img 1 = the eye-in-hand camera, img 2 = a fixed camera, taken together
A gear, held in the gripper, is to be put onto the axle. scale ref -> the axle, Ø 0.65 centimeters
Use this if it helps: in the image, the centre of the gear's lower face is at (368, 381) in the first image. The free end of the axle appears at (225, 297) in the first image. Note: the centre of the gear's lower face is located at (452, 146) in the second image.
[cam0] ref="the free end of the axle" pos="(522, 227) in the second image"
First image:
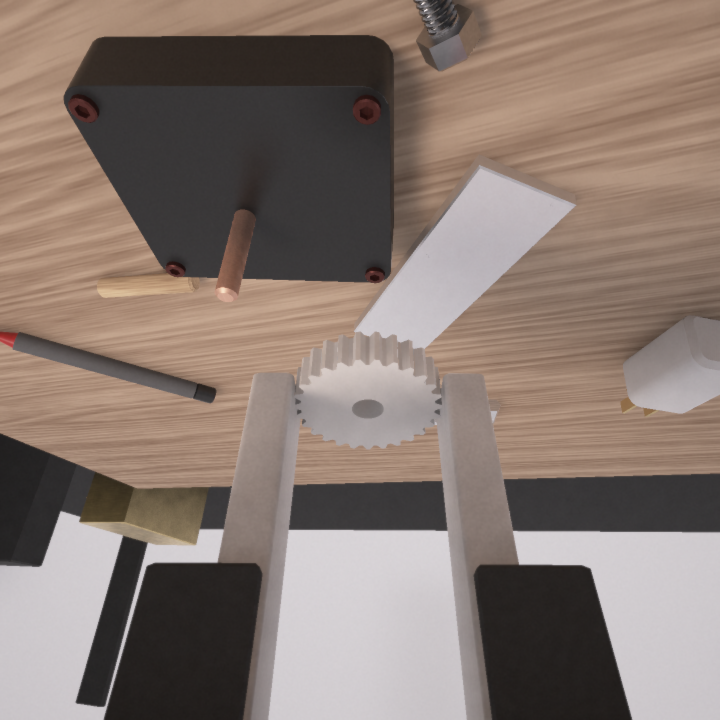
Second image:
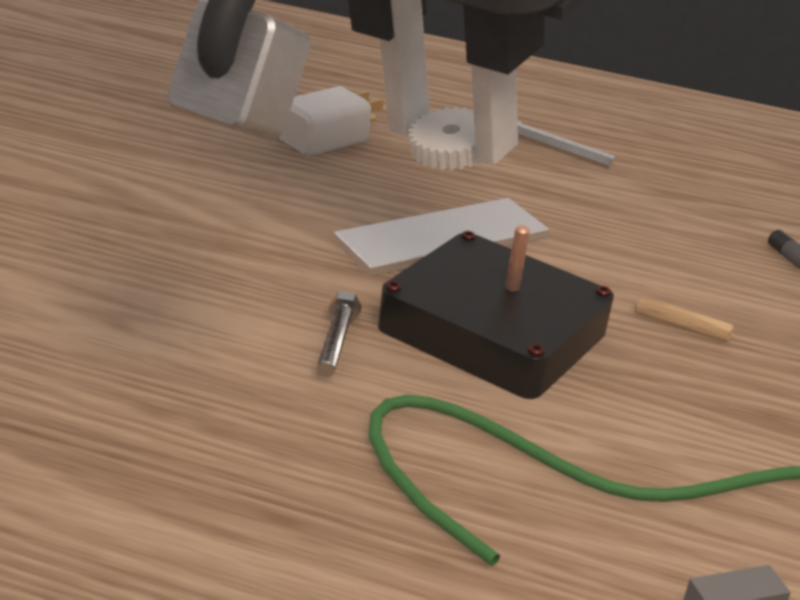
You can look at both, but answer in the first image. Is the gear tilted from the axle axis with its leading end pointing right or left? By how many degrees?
1° left

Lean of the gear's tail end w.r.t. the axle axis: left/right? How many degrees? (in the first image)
1° right

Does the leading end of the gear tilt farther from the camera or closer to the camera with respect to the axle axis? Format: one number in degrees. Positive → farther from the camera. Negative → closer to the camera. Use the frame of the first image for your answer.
13

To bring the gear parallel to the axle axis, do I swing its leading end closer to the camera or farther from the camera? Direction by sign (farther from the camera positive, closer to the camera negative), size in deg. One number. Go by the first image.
-13

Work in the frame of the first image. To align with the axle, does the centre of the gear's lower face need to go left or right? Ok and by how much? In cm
4.12 cm left

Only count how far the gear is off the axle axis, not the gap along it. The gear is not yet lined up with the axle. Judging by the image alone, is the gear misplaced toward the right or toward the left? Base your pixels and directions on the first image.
Toward the right

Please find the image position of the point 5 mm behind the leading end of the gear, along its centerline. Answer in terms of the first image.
(367, 397)

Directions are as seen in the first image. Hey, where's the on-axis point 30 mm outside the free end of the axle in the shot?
(201, 393)

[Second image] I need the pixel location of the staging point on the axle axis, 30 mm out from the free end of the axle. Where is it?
(534, 164)

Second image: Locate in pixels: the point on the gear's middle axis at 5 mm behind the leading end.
(451, 136)

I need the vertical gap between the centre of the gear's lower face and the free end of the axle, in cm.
2.29

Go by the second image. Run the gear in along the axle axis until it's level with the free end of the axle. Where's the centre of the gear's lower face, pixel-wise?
(445, 193)

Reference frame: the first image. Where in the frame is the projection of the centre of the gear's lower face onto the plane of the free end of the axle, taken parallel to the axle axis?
(373, 308)

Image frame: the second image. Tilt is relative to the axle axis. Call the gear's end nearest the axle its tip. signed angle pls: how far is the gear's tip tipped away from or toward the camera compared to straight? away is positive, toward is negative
+9°

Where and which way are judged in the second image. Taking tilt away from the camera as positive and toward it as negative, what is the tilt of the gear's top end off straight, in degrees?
-9°

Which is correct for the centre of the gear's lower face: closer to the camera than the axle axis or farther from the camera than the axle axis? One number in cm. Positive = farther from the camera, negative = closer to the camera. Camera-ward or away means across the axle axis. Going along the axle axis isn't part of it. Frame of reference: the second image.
2.15

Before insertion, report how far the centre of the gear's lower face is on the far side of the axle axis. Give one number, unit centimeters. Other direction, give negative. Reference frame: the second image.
2.15
